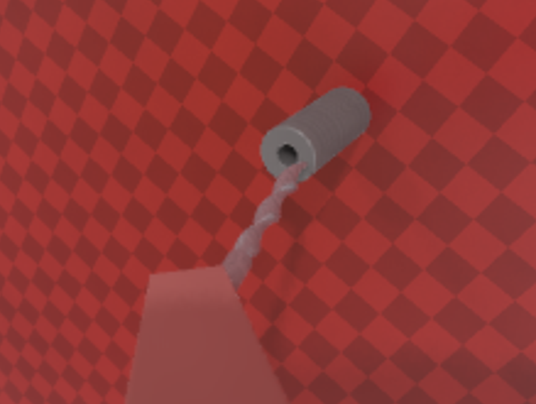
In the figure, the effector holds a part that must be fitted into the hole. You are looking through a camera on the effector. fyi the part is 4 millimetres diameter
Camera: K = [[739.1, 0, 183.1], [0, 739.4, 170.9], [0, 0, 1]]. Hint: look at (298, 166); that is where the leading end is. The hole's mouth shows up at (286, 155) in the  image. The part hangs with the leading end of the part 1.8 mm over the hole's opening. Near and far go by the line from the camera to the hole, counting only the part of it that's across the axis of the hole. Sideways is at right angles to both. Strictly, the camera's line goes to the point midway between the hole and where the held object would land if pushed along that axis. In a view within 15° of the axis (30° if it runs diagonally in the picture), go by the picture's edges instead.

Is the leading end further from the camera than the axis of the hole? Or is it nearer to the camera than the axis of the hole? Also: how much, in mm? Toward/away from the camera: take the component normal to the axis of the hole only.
nearer, 2 mm

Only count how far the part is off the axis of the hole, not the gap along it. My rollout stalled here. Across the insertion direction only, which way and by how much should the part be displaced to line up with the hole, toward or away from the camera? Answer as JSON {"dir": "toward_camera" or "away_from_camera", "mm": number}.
{"dir": "away_from_camera", "mm": 2}

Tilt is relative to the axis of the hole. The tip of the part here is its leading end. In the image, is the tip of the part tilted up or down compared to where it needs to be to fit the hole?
up

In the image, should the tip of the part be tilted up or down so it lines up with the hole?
down

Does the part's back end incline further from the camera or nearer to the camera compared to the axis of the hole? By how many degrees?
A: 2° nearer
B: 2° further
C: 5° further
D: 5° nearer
A

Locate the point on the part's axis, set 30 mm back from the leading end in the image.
(241, 257)

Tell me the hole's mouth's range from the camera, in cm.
14.1 cm

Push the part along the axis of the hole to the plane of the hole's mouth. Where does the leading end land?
(302, 163)

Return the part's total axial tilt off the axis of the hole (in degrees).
11°
